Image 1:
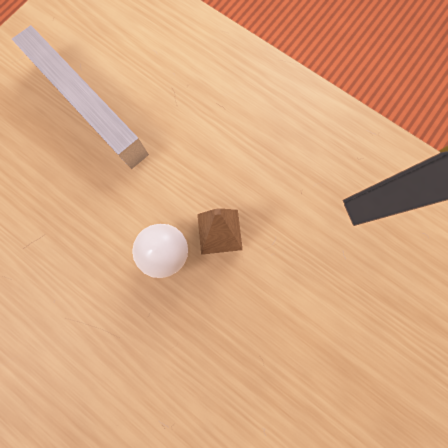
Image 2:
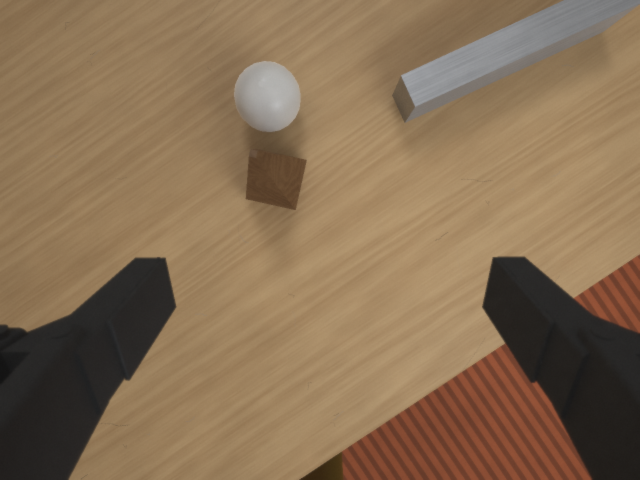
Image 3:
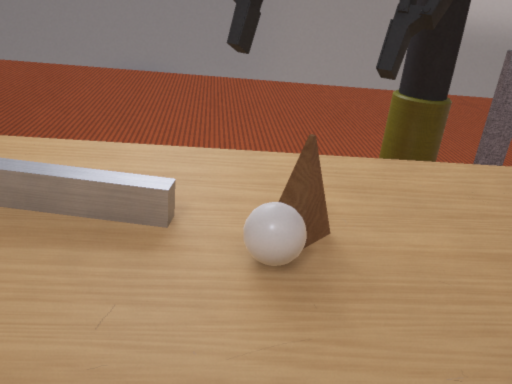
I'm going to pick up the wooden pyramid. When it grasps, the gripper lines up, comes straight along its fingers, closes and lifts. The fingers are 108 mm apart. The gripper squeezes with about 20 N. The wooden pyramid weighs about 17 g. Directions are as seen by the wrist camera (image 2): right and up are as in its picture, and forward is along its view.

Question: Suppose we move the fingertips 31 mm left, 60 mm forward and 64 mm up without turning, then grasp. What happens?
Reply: It's held firmly, and lifts cleanly.

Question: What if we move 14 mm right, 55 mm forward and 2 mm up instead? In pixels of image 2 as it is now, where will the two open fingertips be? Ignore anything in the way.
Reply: [244, 266] and [463, 265]

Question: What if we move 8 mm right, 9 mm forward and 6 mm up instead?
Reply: [202, 263] and [497, 263]

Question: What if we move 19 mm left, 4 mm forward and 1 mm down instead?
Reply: [121, 284] and [427, 283]

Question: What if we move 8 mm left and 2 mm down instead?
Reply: [147, 290] and [462, 289]

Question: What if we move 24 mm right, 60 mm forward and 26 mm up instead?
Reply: [265, 218] and [479, 217]

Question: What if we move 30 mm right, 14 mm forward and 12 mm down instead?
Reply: [264, 308] and [549, 308]
